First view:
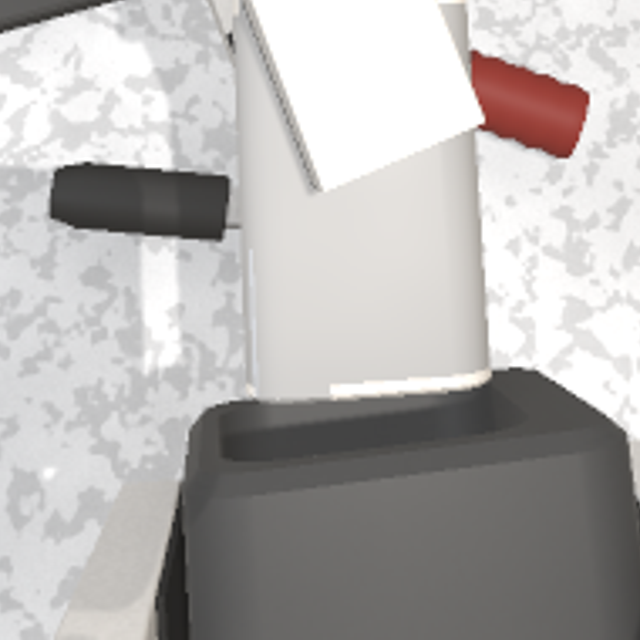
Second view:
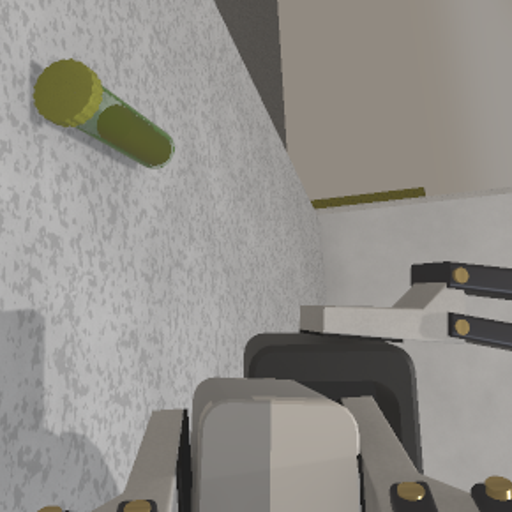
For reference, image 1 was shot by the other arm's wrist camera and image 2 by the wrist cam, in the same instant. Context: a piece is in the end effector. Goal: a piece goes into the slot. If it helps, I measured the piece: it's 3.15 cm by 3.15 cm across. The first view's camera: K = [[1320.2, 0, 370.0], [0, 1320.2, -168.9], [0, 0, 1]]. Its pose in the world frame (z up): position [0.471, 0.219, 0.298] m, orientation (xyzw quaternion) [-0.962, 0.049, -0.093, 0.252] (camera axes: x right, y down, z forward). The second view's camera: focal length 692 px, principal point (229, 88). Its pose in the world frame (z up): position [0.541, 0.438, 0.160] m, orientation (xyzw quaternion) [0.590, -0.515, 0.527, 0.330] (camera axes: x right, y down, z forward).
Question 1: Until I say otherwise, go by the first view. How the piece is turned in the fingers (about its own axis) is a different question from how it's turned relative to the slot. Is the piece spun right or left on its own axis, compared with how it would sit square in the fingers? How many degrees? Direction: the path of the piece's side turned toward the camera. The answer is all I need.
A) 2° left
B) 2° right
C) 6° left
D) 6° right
C
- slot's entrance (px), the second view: (338, 450)
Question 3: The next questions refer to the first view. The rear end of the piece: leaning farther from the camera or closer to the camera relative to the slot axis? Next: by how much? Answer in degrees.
4° closer
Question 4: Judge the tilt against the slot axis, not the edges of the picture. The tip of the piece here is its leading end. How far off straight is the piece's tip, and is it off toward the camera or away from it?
4°, away from the camera
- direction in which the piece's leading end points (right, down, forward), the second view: [-0.08, 0.32, 0.95]
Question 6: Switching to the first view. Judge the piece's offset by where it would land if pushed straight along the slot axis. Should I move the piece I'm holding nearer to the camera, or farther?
I should move it nearer.
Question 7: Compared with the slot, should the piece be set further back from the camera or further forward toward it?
Further forward
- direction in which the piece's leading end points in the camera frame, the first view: [0.05, 0.98, -0.17]
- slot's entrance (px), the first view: (365, 416)
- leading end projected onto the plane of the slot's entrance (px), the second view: (249, 440)
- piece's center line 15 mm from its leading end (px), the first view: (358, 254)
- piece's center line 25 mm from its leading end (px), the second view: (260, 460)
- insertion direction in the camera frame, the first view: [0.10, 0.97, -0.23]
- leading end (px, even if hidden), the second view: (249, 442)
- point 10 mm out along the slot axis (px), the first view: (357, 327)
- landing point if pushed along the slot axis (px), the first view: (365, 382)
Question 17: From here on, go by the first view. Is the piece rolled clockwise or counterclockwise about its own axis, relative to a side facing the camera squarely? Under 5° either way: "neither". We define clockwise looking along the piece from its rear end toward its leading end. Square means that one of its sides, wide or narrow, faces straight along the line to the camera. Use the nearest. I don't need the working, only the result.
neither
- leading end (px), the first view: (364, 369)
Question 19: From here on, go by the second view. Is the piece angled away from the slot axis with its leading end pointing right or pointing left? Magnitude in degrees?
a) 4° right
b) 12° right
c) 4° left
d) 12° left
c
